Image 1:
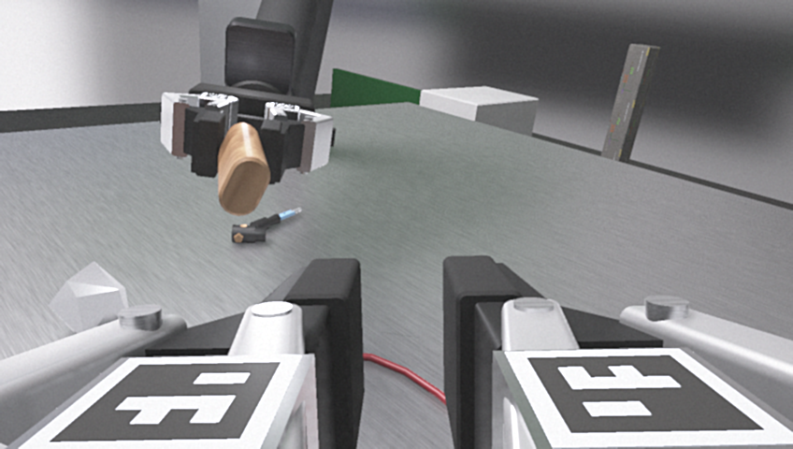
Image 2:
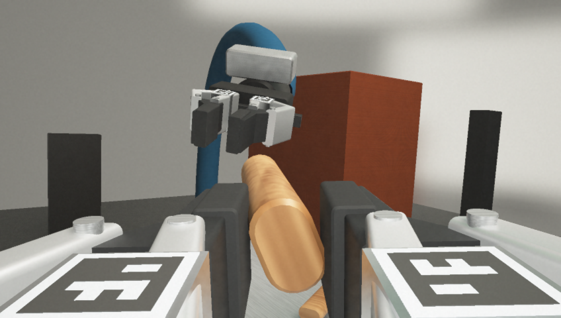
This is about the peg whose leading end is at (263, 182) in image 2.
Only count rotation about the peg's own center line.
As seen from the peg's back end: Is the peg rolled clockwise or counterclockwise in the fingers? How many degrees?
counterclockwise, 20 deg

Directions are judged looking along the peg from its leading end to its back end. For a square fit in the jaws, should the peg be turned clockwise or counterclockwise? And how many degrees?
counterclockwise, 20 deg

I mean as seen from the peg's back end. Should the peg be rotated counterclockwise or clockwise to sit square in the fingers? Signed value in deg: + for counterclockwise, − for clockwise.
-20

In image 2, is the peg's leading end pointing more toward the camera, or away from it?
away
